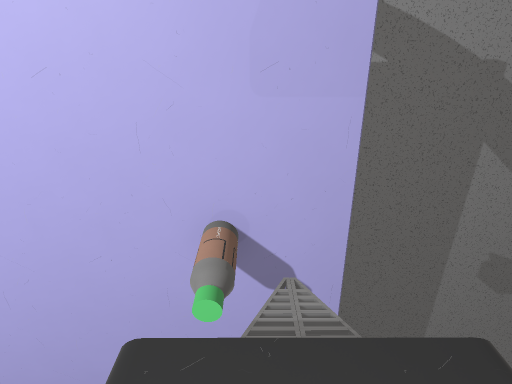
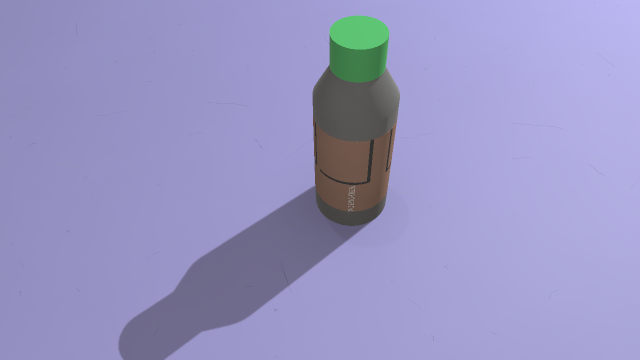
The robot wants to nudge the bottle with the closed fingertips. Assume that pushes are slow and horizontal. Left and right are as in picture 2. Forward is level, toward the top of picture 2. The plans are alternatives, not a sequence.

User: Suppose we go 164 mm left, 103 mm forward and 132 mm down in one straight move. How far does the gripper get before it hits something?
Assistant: About 139 mm

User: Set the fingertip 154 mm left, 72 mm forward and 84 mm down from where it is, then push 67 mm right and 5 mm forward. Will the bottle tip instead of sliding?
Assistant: Yes.

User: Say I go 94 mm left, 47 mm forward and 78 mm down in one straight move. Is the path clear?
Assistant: Yes
